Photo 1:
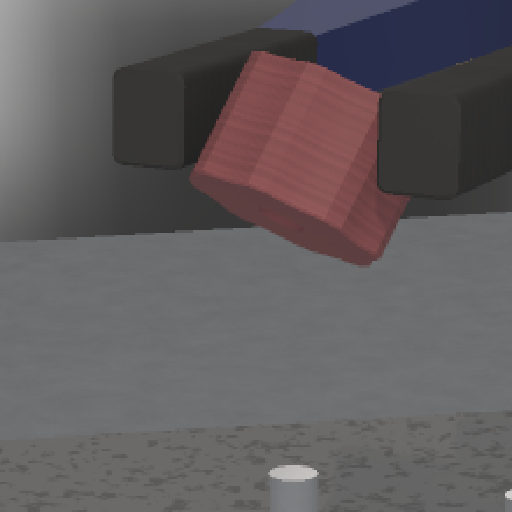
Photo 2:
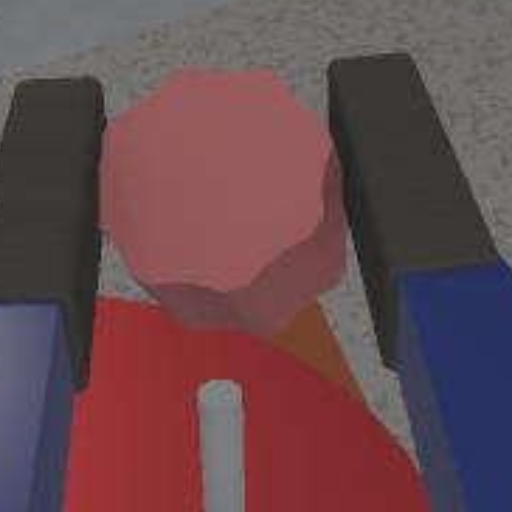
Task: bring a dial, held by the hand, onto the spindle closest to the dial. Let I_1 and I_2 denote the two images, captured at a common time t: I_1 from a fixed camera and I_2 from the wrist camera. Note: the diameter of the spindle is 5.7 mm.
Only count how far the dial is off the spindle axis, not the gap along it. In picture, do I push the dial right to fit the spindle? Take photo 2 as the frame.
No
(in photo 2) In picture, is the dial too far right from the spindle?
Yes
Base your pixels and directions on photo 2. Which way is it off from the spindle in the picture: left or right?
Right
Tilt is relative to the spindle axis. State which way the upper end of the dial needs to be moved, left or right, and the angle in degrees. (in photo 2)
Right, 13 degrees
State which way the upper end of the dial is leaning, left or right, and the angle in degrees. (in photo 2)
Left, 13 degrees
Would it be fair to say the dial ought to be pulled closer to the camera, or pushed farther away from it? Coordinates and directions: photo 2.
pushed
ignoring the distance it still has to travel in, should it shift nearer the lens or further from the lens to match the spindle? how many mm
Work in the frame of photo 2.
further from the lens, 4.8 mm
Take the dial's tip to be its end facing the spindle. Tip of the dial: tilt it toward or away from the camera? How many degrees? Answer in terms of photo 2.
Toward, 33°
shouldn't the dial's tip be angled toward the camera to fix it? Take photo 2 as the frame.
yes
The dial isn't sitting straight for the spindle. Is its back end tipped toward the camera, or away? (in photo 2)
Toward
